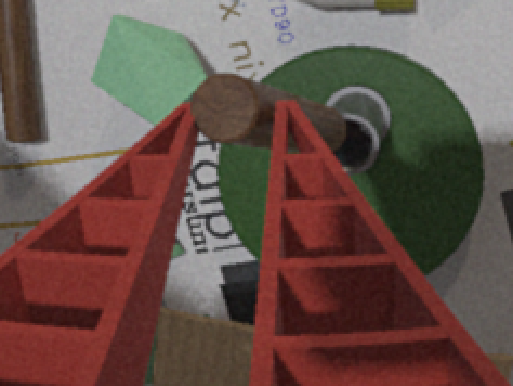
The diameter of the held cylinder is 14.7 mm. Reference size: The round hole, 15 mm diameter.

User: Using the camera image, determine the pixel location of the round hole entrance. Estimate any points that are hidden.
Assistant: [346, 145]

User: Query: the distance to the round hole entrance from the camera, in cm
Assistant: 24.7 cm

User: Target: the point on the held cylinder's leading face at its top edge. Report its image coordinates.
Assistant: [324, 108]

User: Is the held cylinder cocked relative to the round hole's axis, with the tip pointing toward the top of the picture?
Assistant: no

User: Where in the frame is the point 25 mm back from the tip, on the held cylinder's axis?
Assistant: [298, 125]

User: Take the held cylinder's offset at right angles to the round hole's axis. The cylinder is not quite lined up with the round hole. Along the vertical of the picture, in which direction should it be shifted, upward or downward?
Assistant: Downward

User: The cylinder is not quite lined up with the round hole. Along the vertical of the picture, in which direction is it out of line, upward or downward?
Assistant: Upward

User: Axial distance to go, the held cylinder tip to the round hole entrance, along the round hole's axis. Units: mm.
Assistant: Unclear from nearly end-on: roughly 0 to 12 mm. A look from the side would settle it.

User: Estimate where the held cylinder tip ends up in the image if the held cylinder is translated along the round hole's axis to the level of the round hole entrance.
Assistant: [323, 128]

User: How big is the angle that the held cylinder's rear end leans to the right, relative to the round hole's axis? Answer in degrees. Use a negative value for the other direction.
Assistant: -8

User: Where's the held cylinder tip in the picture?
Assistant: [322, 130]

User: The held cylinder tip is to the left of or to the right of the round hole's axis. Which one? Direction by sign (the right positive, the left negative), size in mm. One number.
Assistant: -6.9

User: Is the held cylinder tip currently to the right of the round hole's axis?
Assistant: no
